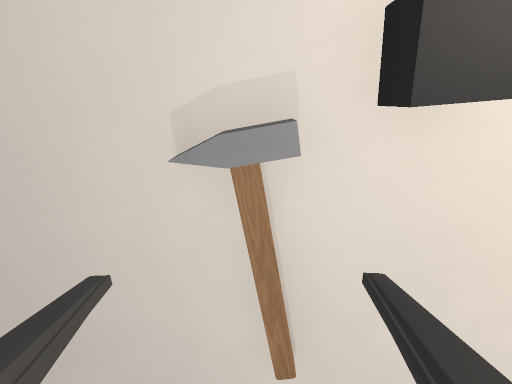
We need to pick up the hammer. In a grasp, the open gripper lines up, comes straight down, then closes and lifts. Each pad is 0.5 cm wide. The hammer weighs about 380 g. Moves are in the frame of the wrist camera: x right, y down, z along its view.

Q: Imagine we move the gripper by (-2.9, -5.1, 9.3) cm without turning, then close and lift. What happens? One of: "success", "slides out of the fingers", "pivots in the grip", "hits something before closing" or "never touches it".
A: success

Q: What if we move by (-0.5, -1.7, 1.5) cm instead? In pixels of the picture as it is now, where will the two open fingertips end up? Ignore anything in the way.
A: (120, 230) and (337, 227)
